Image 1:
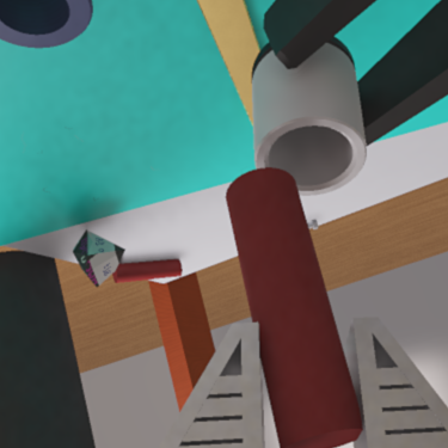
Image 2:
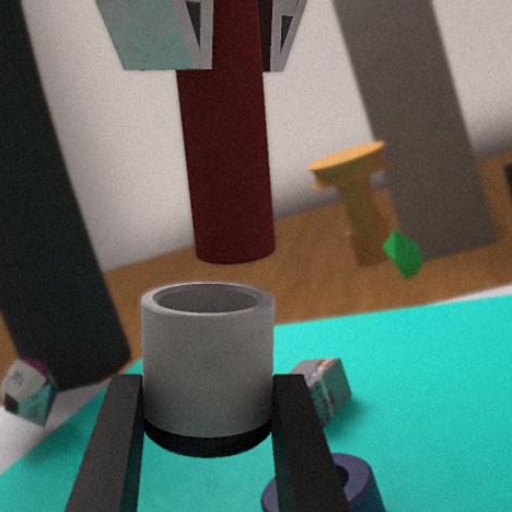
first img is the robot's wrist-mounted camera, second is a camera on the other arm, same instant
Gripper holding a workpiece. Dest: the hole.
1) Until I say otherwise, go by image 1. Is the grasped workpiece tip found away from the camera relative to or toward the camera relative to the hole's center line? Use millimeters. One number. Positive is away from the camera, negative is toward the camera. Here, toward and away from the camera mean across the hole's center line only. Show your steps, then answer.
Image 1: tip at (261, 193), hole at (310, 161)
Image 2: tip at (235, 250), hole at (207, 297)
Let g be the gap along the axis, d the offset away from image 1's camera, and s the offset to the right in image 1
s ≈ -11.7 mm
In image 1 it looks 5.7 mm out along the axis: 0.75 g + 0.66 d + 0.04 s = 5.7
In image 2 it looks 5.7 mm across the axis (right is positive): -0.82 d - 0.58 s = 5.7
Solving: g = 7.1 mm, d = 1.3 mm
Answer: 1.3
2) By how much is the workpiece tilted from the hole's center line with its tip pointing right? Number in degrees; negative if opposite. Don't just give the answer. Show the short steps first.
Tip at (261, 193)
50 mm back along its center line: (313, 401)
If it were straight, that would be at (270, 407)
The difference has a component of 43.0 px right
At about 5.25 px/mm, that's 43.0 / 5.25 = 8.2 mm
Its rear end leans asin(8.2 / 50) = 9° that way, so its tip points left
Answer: -9
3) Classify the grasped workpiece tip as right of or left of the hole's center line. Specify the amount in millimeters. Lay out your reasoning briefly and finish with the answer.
Tip at (261, 193), hole at (310, 161)
Gap along the axis ≈ 7.0 mm
Pushed straight in, it lands at (260, 168)
Its miss has a component of 51.0 px left
Scale that way ≈ 4.35 px/mm
Offset = 51.0 / 4.35 = 11.7 mm
Answer: 11.7 mm left
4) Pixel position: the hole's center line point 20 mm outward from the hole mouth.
(317, 234)
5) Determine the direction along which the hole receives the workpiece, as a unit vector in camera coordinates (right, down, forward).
[-0.06, -0.92, 0.38]
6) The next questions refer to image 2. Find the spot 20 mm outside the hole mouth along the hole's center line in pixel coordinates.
(207, 193)
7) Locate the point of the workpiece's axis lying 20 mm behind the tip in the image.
(226, 153)
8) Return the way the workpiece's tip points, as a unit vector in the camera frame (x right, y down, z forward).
[0.10, 0.93, 0.34]
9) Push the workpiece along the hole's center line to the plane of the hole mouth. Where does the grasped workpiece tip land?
(235, 283)
